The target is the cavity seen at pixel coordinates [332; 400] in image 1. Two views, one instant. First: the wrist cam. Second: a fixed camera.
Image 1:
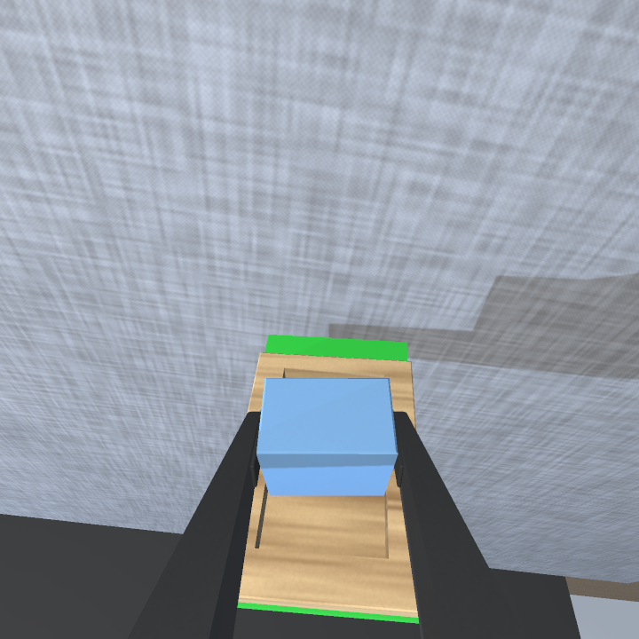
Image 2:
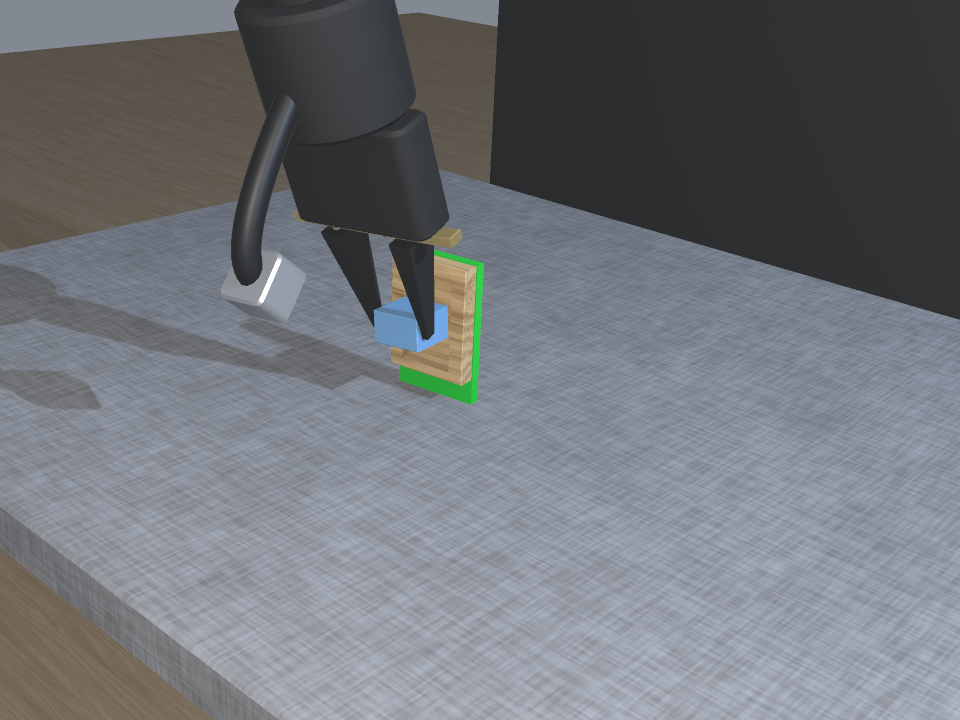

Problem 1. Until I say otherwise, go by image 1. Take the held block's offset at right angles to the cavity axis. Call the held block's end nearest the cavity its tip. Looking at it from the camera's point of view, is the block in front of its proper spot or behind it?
front
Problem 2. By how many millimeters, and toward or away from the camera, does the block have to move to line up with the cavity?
19 mm away from the camera.
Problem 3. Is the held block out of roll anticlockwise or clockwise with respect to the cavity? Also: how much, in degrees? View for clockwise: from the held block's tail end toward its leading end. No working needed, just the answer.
Anticlockwise, 4°
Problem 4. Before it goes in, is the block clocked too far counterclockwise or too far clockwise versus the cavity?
counterclockwise
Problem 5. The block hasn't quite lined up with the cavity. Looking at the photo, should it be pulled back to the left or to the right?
It should be pulled back to the right.
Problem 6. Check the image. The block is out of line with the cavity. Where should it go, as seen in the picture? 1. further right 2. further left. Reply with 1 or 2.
1
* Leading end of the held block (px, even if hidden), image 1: [326, 461]
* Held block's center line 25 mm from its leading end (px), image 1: [327, 420]
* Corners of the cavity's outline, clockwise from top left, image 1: [284, 367], [384, 374], [386, 437], [274, 429]
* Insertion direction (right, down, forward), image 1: [0.00, 0.64, 0.77]
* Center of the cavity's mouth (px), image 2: [425, 347]
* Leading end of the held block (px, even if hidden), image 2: [426, 316]
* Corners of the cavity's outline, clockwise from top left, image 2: [403, 323], [449, 337], [448, 372], [402, 357]
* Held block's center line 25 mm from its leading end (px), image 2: [399, 329]
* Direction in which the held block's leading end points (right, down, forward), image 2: [0.57, -0.31, 0.76]
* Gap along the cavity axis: 0 mm
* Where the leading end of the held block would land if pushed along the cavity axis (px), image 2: [427, 316]
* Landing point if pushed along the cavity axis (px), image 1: [326, 461]
